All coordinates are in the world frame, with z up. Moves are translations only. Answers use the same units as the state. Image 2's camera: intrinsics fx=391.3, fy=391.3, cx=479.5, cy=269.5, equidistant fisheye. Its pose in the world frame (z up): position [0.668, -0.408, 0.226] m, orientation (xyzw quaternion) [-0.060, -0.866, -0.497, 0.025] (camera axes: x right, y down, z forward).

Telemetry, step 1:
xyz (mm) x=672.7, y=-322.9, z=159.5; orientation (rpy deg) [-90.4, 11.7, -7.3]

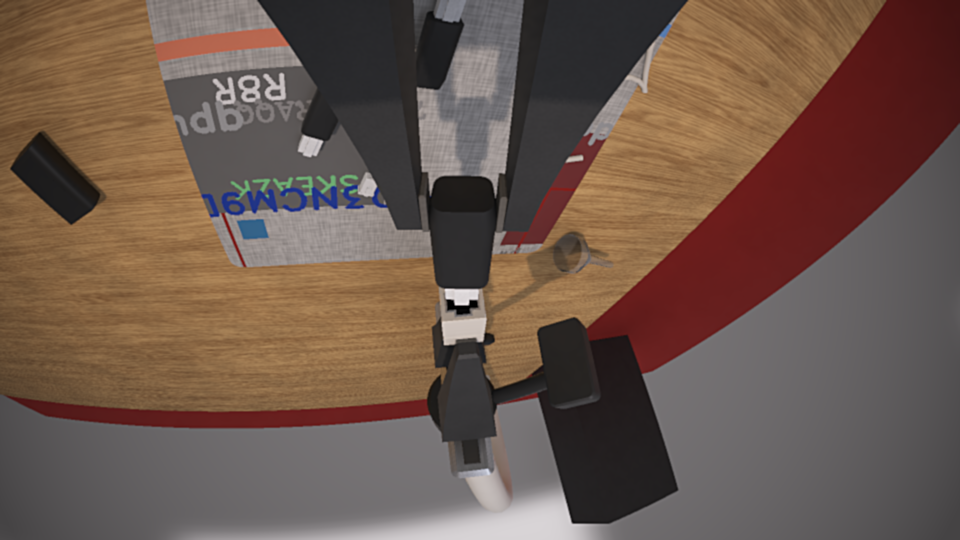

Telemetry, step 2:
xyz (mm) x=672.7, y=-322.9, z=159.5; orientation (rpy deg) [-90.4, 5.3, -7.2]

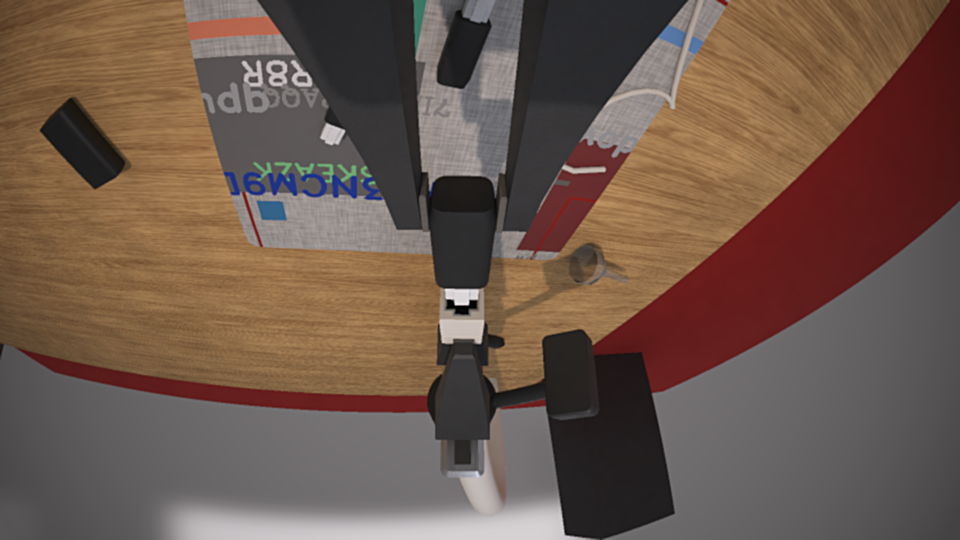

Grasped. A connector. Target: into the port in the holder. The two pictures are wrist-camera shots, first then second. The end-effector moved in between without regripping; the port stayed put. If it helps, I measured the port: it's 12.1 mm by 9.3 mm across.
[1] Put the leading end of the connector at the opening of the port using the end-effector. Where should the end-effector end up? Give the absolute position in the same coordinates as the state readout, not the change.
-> x=673.6, y=-314.6, z=159.4
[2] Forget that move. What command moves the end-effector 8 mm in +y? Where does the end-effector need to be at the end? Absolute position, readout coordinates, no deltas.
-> x=672.7, y=-314.9, z=159.5
